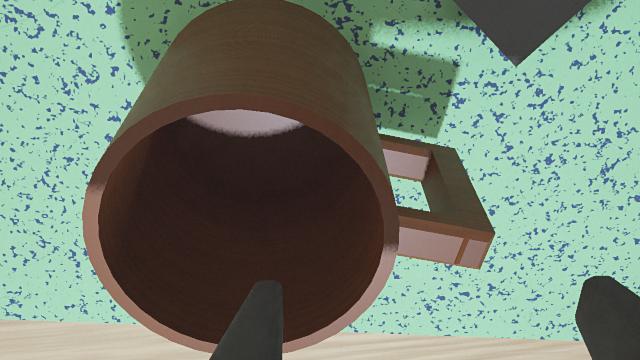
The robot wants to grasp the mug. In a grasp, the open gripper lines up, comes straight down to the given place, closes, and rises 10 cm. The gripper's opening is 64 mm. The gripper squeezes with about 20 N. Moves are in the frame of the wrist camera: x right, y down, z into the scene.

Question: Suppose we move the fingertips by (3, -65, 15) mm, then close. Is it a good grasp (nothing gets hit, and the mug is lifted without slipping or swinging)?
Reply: No.
